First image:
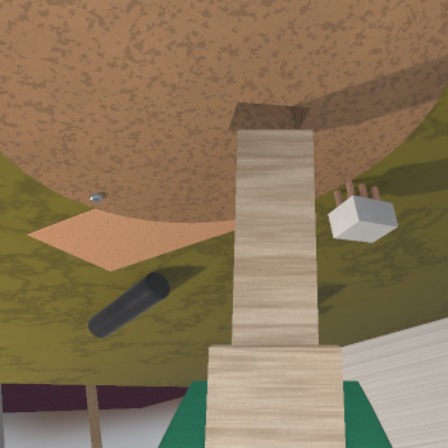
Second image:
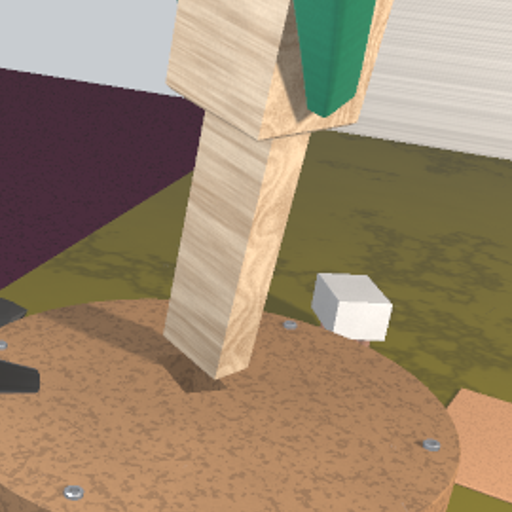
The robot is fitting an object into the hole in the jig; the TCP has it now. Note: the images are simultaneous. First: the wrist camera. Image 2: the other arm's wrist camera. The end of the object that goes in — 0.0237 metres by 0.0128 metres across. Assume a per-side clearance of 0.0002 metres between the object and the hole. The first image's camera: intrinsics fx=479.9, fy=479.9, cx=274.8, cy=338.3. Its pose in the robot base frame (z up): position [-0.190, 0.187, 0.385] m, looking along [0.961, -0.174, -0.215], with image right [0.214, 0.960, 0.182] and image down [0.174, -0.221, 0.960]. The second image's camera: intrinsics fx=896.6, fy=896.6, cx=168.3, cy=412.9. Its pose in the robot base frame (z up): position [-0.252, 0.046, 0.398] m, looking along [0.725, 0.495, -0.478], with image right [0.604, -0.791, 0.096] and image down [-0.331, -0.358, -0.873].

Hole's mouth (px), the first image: (268,119)
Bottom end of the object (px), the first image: (275,143)
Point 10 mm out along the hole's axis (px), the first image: (274,147)
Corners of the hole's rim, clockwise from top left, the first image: (237,101), (311,107), (296,134), (227,131)
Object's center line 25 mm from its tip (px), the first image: (275,211)
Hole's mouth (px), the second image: (190,372)
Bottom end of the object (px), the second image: (204,351)
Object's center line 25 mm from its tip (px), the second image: (221,277)
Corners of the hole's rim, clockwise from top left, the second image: (155,356), (195,353), (228,389), (185,393)
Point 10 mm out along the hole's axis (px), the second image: (194,340)
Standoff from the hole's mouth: 4.9 mm
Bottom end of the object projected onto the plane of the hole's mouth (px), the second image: (202,366)
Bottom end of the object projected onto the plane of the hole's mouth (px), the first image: (272,130)
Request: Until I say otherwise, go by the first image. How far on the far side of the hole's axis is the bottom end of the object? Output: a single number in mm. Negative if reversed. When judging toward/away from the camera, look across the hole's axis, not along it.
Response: 5.9
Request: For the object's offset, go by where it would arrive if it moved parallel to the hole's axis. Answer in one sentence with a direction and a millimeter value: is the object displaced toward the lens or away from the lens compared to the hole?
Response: It is displaced 5.9 mm away from the lens.
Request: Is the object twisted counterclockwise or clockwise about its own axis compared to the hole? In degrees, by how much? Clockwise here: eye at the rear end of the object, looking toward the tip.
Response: 18.4° counterclockwise
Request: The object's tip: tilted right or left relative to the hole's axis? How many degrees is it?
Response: 9.9° right
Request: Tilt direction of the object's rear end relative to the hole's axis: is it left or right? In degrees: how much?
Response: 9.9° left
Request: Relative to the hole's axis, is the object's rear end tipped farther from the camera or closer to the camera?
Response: Closer
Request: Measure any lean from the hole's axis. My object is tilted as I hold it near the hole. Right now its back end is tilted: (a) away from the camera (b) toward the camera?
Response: b
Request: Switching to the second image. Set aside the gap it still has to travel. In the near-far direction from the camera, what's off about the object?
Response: It's too far from the camera.
